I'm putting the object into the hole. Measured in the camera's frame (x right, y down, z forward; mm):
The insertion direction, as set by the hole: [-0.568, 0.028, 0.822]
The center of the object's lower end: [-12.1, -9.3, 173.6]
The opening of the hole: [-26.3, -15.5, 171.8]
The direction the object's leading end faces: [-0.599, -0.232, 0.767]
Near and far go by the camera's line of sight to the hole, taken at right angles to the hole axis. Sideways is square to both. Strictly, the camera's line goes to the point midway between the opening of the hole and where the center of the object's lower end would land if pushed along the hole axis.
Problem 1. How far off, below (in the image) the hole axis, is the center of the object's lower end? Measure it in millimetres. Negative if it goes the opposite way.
9
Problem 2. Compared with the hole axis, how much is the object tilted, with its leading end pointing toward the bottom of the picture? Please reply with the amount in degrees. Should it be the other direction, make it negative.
-15
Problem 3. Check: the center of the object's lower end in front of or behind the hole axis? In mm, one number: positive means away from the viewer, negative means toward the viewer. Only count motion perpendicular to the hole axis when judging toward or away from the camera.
11
